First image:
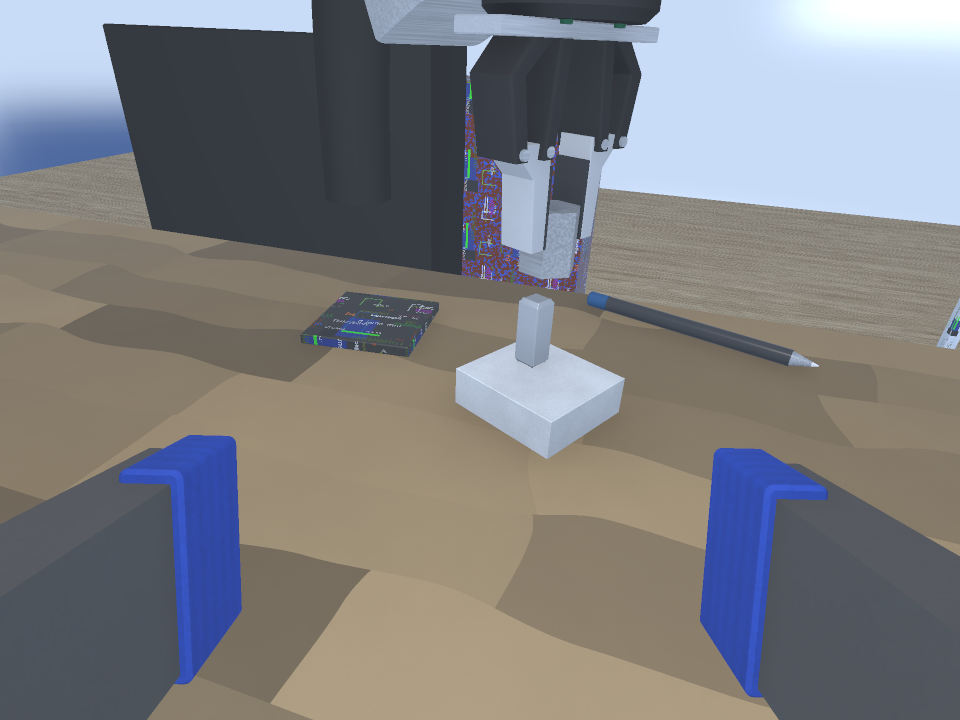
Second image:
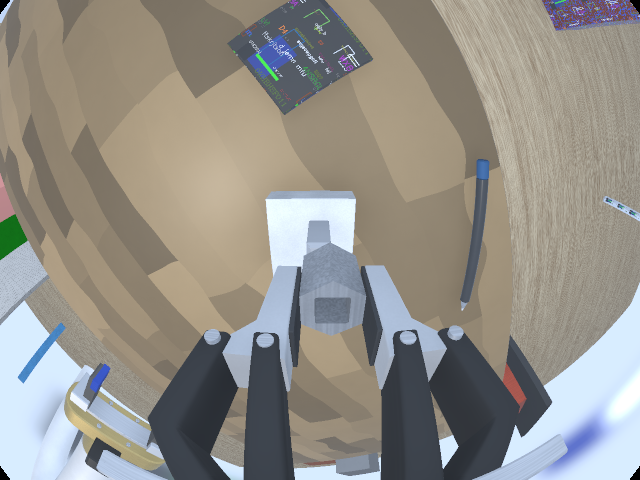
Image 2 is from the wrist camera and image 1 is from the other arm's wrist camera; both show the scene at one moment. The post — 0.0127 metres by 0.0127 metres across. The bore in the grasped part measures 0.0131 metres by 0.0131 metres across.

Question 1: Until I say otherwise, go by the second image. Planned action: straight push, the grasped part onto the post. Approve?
No. Shift the grasped part 5 mm left. Then push it straight on.
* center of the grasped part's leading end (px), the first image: [546, 269]
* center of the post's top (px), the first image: [537, 298]
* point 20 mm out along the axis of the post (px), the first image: [540, 258]
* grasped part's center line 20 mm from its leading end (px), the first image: [550, 228]
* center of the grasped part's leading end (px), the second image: [329, 268]
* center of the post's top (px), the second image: [318, 255]
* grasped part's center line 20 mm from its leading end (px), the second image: [331, 294]
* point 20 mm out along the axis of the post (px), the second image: [318, 276]
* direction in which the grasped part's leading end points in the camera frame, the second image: [0.00, -0.43, 0.90]
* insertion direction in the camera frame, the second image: [0.00, -0.43, 0.90]
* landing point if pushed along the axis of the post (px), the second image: [328, 254]
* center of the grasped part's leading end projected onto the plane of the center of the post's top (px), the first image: [543, 295]
